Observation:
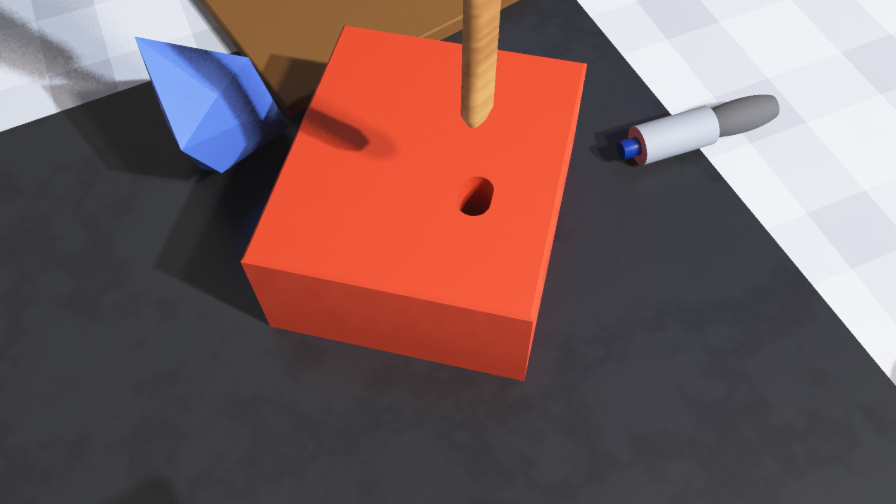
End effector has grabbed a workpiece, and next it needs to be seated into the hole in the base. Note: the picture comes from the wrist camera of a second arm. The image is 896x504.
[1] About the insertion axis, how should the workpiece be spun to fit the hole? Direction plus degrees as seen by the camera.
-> CCW 29.0°
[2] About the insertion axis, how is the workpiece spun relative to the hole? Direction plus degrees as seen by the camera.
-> CW 29.0°
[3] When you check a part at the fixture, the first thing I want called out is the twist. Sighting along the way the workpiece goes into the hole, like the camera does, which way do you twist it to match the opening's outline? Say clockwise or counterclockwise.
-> counterclockwise
